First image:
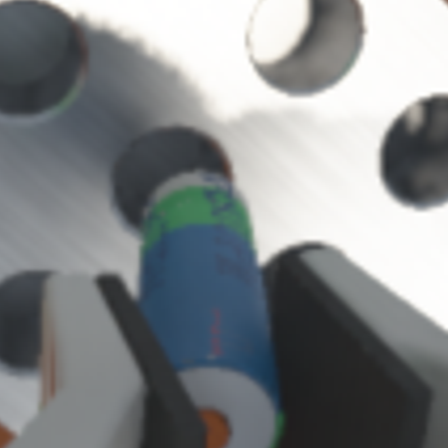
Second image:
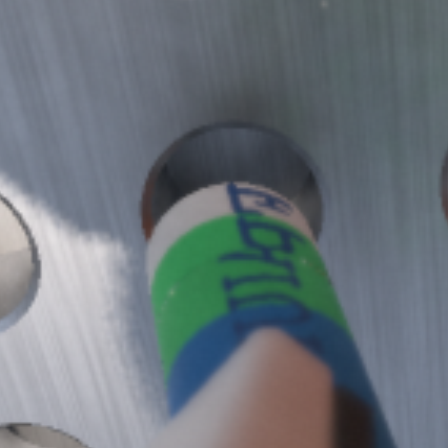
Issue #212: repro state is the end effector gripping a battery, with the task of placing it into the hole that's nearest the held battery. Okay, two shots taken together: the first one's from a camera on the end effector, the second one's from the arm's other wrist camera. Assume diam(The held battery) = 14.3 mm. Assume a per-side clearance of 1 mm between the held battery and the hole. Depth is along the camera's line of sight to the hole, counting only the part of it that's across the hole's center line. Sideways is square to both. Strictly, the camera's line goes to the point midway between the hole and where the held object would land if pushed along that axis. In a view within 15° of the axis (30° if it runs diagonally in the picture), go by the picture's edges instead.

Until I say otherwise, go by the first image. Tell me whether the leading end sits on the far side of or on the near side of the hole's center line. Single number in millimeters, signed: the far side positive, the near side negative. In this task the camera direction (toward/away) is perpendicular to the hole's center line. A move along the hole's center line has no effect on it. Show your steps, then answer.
The first image: leading end at (196, 221), hole at (171, 186)
The second image: leading end at (231, 259), hole at (237, 218)
Let g be the gap along the axis, d the offset away from the first image's camera, and s the offset to the right in the first image
s ≈ 0.7 mm
In the first image it looks 5.7 mm out along the axis: 0.38 g + 0.92 d - 0.01 s = 5.7
In the second image it looks 3.4 mm out along the axis: 0.38 g - 0.92 d - 0.13 s = 3.4
Solving: g = 12.1 mm, d = 1.2 mm
So: 1.2
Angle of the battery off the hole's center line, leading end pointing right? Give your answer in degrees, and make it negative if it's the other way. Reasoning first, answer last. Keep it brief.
Leading end at (196, 221)
30 mm back along its center line: (201, 327)
If it were straight, that would be at (251, 322)
The difference has a component of 47.2 px left
At about 9.58 px/mm, that's 47.2 / 9.58 = 4.9 mm
Its tail end leans asin(4.9 / 30) = 9° that way, so its leading end points right
So: 9
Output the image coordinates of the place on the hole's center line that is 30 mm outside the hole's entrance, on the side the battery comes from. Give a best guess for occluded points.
(217, 271)
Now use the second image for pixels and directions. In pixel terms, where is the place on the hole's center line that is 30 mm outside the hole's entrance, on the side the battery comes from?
(235, 383)
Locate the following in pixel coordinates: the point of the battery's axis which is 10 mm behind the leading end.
(249, 326)
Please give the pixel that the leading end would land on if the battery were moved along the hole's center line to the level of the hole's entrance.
(232, 204)
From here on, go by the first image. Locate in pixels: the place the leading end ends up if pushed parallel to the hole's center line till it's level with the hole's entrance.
(179, 191)
